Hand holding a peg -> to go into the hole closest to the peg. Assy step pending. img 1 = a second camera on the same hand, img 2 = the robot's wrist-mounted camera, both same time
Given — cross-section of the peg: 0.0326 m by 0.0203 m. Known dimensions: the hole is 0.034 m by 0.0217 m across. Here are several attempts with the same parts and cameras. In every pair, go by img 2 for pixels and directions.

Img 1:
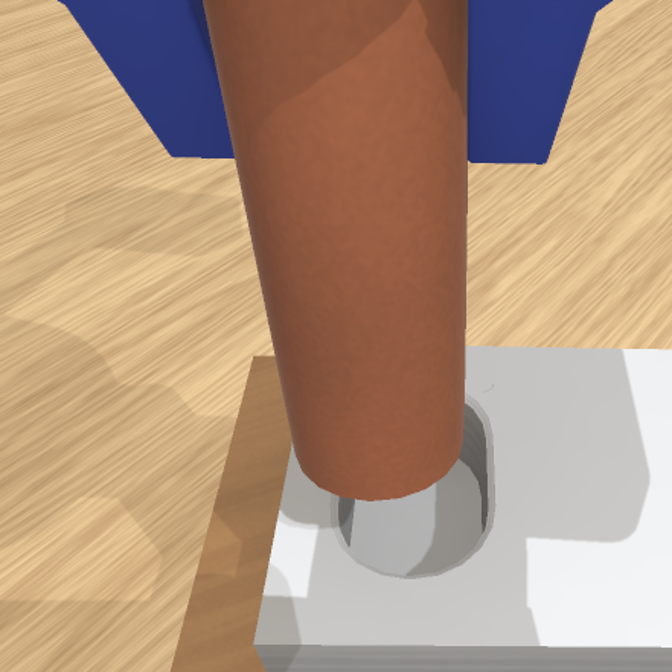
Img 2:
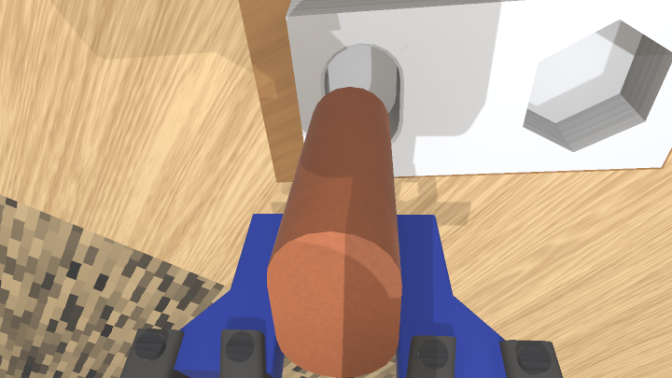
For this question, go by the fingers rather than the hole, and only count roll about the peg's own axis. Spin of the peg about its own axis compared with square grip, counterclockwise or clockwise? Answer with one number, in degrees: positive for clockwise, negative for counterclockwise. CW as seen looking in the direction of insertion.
0
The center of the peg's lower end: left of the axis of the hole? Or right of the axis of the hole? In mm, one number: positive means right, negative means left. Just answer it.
-3.2
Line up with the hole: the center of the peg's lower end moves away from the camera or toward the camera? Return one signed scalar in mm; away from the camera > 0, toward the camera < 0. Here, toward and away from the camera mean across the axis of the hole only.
-2.8

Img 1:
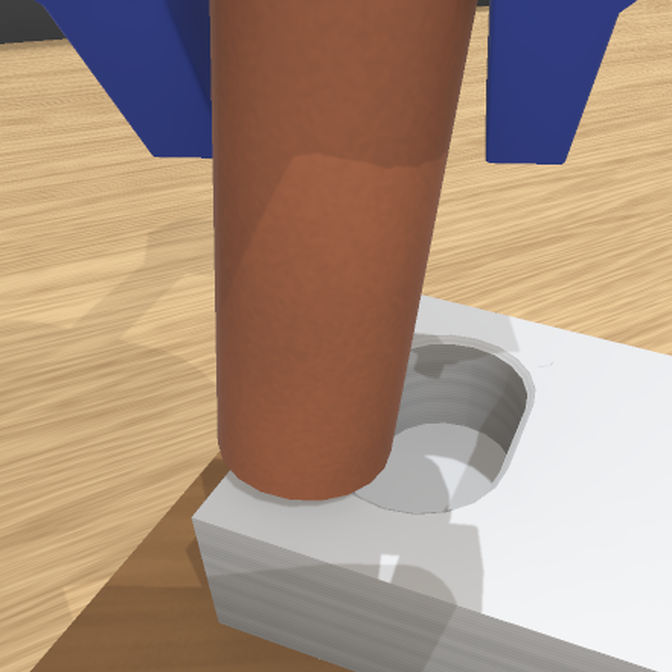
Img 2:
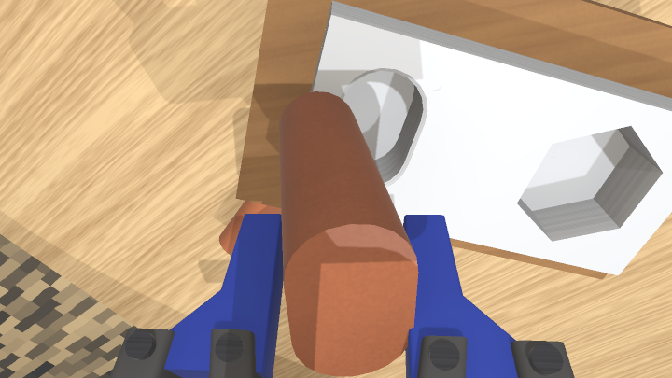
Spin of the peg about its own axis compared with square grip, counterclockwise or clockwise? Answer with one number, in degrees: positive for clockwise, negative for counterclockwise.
0
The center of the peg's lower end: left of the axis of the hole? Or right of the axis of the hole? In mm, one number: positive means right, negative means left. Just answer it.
-15.1
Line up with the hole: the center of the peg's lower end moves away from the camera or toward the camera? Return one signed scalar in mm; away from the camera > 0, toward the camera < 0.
-2.9

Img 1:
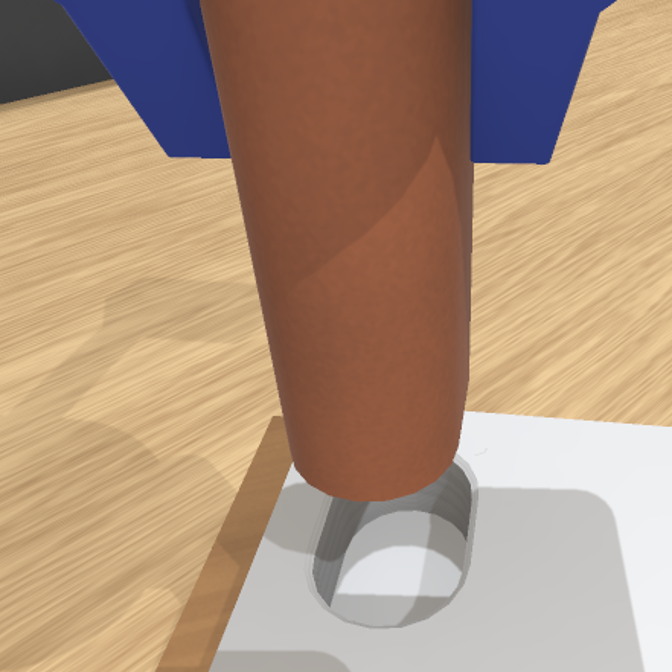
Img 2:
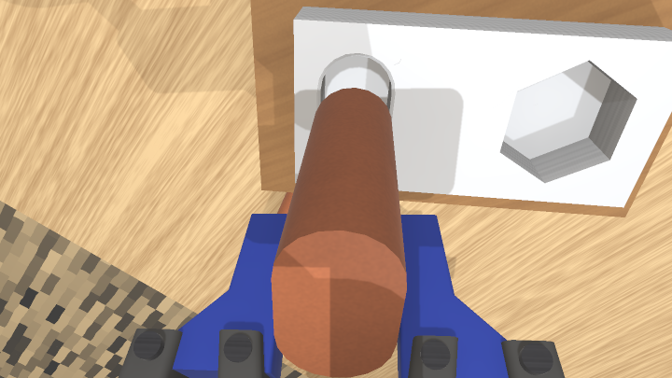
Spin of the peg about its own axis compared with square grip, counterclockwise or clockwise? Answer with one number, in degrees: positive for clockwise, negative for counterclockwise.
5
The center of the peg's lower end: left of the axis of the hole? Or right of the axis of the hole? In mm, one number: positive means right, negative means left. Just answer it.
-0.1
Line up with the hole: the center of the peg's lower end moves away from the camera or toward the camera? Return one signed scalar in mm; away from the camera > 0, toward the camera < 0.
-0.6

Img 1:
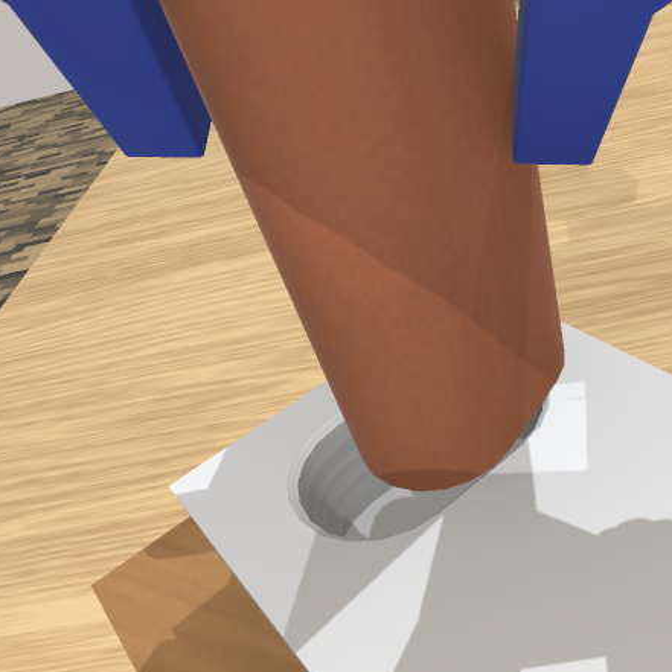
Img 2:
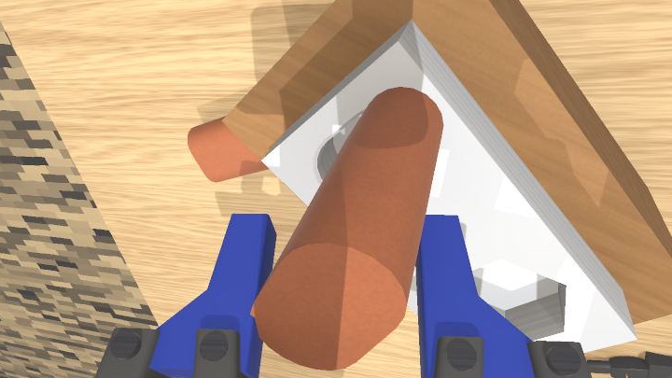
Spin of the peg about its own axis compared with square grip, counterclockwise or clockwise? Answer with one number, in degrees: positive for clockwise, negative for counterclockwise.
30
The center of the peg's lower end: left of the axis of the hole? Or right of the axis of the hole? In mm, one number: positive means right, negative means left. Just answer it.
3.5
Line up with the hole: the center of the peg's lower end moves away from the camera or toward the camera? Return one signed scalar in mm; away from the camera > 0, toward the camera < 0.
7.0

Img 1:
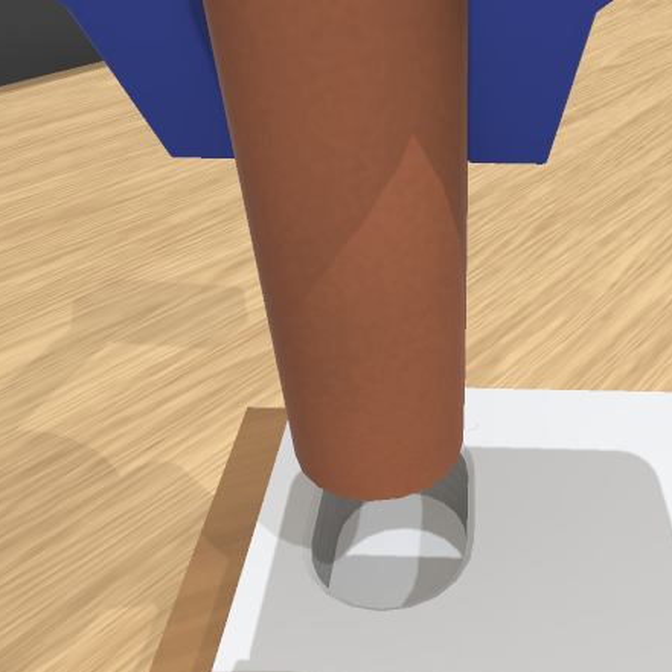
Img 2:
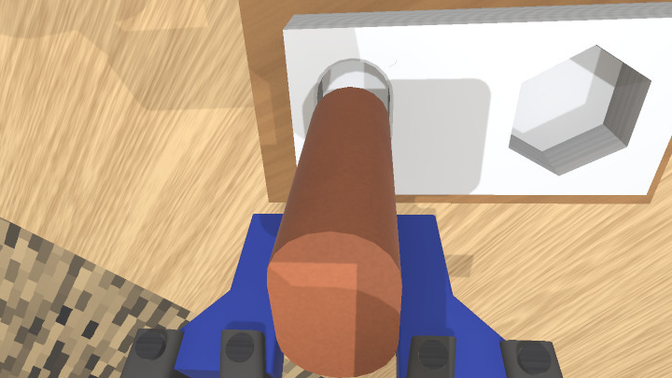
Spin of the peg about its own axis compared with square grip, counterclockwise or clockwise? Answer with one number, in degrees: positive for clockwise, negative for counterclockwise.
0
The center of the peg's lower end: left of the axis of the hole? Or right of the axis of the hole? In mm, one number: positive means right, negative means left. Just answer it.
0.0
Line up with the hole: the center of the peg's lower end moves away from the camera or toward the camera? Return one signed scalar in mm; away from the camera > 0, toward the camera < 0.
0.0

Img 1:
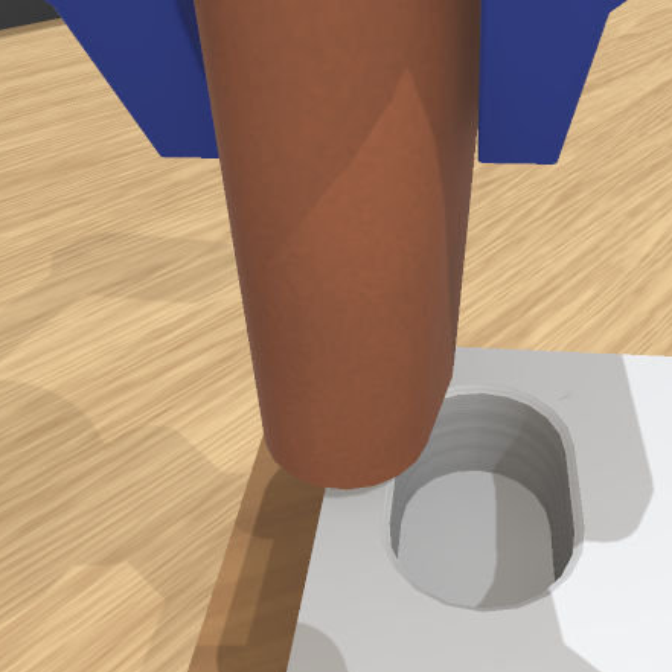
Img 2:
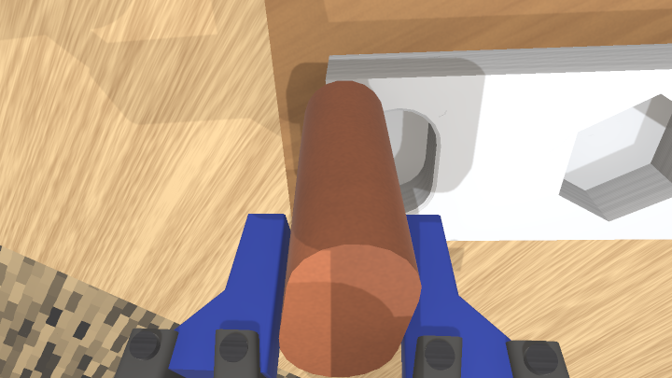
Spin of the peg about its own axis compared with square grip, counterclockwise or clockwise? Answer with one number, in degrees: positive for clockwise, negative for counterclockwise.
12
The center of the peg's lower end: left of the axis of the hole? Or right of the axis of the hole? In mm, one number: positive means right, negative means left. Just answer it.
-15.0
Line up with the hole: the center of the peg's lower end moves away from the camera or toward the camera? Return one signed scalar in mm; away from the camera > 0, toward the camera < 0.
11.9
